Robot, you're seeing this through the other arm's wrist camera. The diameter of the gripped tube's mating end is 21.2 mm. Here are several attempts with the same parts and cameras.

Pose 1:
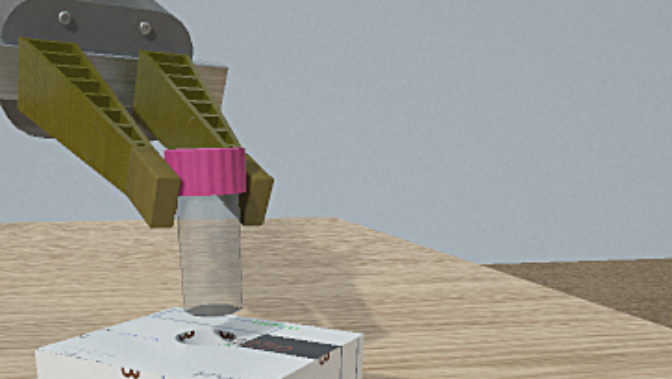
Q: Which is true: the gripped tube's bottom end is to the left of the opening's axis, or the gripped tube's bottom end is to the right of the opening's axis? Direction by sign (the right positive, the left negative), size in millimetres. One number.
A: 3.0

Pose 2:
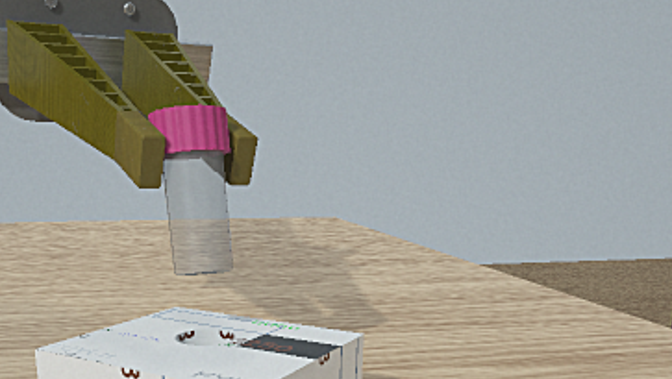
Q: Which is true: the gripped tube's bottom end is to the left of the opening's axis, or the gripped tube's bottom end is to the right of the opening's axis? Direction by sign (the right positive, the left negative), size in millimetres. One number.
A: 0.0

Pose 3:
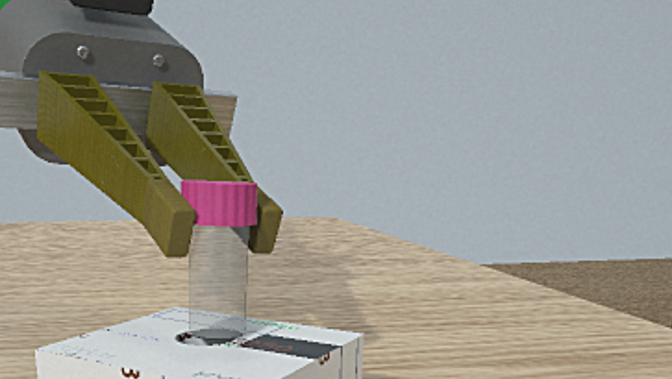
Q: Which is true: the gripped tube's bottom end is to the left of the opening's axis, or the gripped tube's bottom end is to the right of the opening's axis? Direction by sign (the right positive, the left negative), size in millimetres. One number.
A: 4.3

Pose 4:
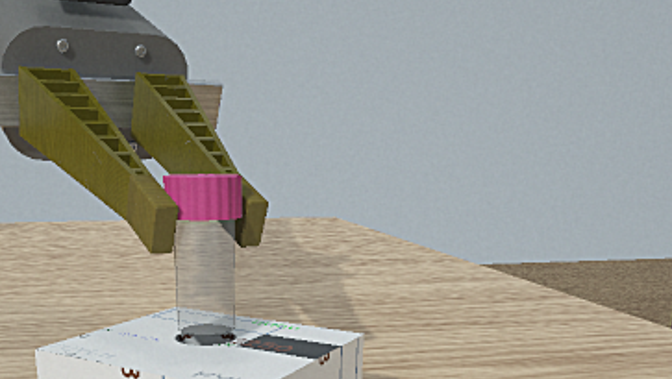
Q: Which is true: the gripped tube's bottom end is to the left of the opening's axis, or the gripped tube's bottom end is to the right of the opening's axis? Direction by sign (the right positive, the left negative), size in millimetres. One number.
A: 0.4

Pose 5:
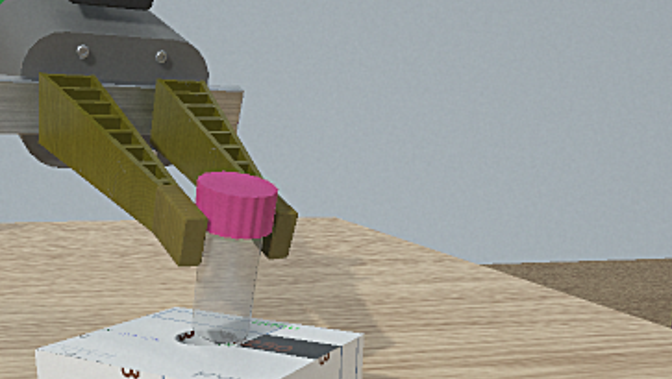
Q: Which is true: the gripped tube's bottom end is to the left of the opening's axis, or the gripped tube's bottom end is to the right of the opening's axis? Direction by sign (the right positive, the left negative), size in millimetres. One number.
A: 5.3

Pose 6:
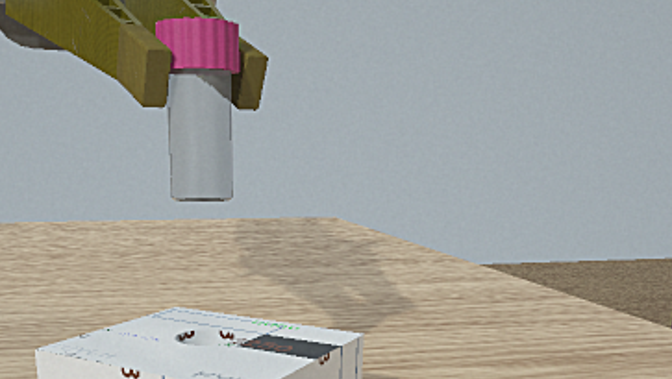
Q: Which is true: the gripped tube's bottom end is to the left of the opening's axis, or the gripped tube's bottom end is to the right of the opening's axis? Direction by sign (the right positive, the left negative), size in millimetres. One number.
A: 0.0

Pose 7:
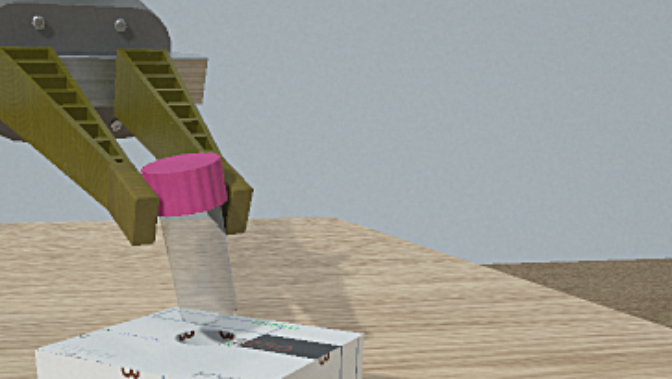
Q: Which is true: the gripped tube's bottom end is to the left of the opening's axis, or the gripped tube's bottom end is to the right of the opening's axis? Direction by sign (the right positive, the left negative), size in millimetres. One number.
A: 1.6

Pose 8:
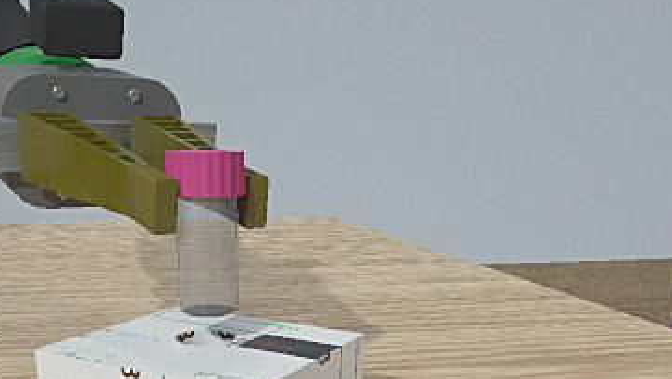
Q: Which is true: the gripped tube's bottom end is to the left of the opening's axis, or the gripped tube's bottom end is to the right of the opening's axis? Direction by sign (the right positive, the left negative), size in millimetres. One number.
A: 1.4
